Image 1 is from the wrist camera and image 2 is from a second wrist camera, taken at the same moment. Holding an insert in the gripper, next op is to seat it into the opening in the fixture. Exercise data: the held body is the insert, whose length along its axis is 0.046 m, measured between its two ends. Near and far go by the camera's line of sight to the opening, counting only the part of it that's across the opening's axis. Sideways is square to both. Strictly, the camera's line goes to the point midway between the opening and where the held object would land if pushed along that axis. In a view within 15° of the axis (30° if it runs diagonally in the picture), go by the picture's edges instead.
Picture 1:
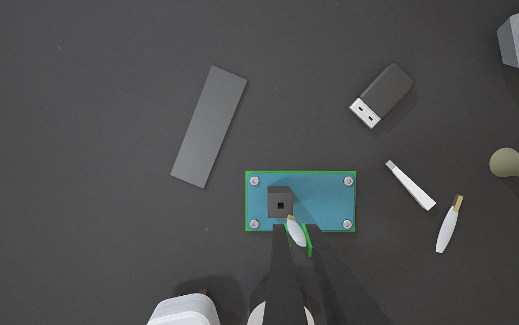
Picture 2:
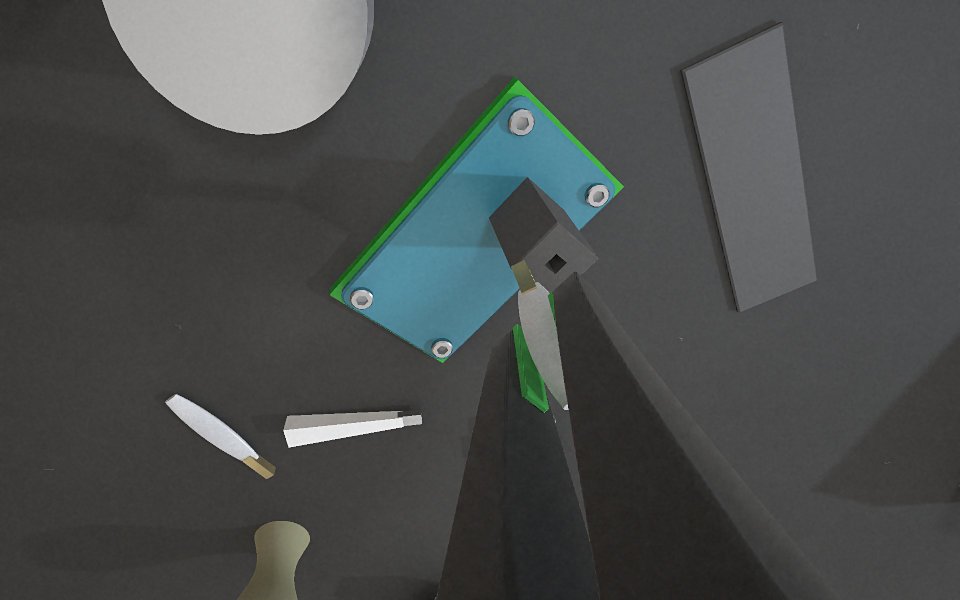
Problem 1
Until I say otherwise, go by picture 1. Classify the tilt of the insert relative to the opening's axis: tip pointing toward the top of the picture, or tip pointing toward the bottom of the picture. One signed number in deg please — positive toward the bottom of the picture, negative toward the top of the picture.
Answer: 0
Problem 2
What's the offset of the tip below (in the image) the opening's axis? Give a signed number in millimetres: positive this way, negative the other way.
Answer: 7.3
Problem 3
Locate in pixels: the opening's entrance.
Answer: (280, 205)
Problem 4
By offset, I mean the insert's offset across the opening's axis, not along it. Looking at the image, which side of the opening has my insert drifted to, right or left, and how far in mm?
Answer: Right, 5.9 mm
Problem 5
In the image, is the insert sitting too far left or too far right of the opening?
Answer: Right
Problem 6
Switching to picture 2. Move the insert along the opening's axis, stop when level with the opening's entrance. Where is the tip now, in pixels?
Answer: (518, 264)
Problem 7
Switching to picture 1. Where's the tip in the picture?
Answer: (290, 217)
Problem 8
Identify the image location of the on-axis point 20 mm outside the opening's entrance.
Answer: (283, 213)
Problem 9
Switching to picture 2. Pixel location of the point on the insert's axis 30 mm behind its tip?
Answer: (553, 345)
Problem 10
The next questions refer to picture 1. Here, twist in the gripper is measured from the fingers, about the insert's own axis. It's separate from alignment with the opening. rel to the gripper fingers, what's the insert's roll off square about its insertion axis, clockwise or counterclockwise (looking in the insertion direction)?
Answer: clockwise
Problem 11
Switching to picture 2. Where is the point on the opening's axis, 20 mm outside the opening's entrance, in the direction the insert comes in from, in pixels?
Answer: (581, 309)
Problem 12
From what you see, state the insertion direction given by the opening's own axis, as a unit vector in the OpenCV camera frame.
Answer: [-0.16, -0.54, 0.82]
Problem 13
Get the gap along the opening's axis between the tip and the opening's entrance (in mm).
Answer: 1.7 mm
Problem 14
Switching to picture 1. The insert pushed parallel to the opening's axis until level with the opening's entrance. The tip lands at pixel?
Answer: (289, 217)
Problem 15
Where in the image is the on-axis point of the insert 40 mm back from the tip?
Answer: (299, 239)
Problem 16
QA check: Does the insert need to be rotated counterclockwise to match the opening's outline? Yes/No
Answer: Yes
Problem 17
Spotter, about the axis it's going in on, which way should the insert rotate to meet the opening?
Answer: Counterclockwise
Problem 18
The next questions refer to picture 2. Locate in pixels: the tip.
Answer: (520, 268)
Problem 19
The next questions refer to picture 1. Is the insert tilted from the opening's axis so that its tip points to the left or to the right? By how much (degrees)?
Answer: left, 1°
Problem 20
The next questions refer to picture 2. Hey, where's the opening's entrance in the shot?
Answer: (555, 264)
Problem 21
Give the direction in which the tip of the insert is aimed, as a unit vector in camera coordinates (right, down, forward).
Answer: [-0.14, -0.55, 0.82]
